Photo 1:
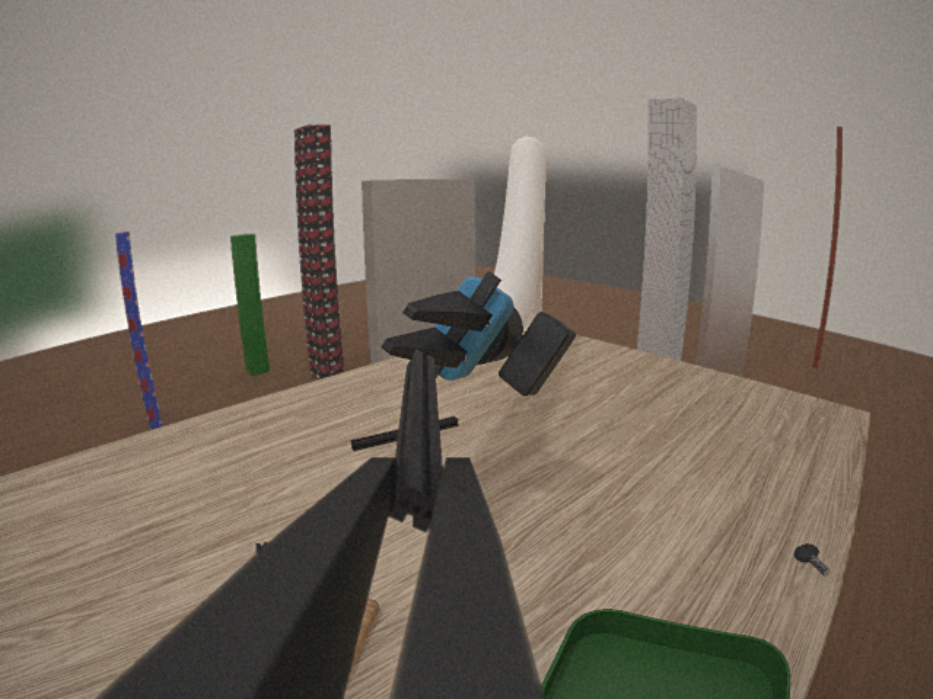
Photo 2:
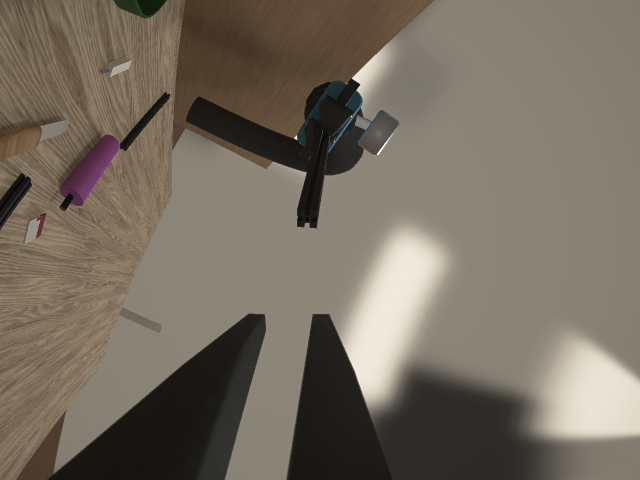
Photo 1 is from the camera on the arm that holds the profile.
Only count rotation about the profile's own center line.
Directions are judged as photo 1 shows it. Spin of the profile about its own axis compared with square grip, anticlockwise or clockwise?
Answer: clockwise
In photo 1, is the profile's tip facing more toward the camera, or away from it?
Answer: away
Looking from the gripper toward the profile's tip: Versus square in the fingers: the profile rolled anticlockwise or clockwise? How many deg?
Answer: clockwise, 30.3 deg
